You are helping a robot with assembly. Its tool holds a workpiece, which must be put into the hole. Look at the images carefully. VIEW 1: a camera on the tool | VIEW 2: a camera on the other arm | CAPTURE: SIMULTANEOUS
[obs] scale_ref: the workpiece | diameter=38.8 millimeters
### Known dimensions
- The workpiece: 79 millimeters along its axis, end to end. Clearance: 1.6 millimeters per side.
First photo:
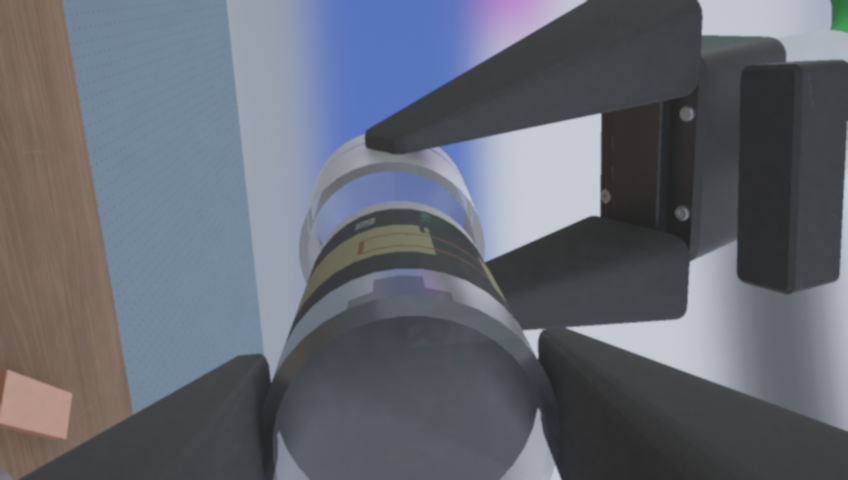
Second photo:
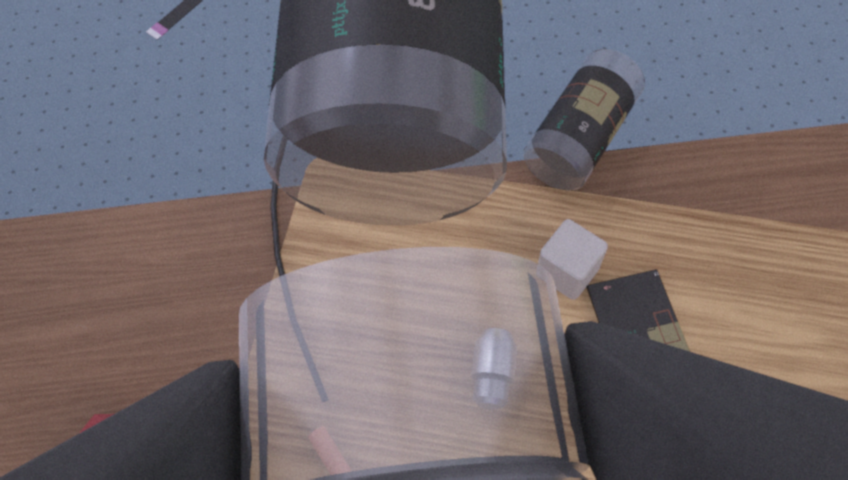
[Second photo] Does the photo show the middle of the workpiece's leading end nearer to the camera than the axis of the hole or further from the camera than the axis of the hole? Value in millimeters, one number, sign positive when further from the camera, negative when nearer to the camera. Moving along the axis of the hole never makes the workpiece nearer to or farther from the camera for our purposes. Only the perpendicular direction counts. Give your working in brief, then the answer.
The second photo: leading end at (385, 181), hole at (399, 309)
The first photo: leading end at (398, 284), hole at (392, 252)
Let g be the gap along the axis, d the offset away from the second photo's camera, and s the offset to the right in the second photo
s ≈ -0.1 mm
In the second photo it looks 20.5 mm out along the axis: 0.95 g - 0.31 d = 20.5
In the first photo it looks 1.0 mm across the axis (right is positive): -1.0 d - 0.02 s = 1.0
Solving: g = 21.3 mm, d = -1.0 mm
=> -1.0
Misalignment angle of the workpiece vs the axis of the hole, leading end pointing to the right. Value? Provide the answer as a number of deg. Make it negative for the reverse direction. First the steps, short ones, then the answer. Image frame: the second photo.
Leading end at (385, 181)
30 mm back along its center line: (391, 28)
If it were straight, that would be at (370, 29)
The difference has a component of 21.1 px to the right
At about 5.72 px/mm, that's 21.1 / 5.72 = 3.7 mm
Its back end leans asin(3.7 / 30) = 7° that way, so its leading end points to the left
=> -7
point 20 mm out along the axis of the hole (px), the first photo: (394, 282)
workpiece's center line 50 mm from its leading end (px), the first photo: (405, 364)
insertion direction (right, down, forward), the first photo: [-0.06, -0.32, 0.94]
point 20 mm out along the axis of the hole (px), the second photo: (387, 190)
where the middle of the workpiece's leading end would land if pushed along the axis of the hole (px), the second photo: (398, 307)
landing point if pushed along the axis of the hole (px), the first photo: (396, 252)
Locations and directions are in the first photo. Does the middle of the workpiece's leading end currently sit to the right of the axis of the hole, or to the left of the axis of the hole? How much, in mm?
right, 1.0 mm
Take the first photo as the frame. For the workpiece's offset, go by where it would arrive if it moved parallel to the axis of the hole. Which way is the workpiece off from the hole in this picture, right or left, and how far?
Right, 1.0 mm
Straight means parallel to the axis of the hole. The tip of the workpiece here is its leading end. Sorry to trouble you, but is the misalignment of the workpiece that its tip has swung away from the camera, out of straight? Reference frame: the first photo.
Yes
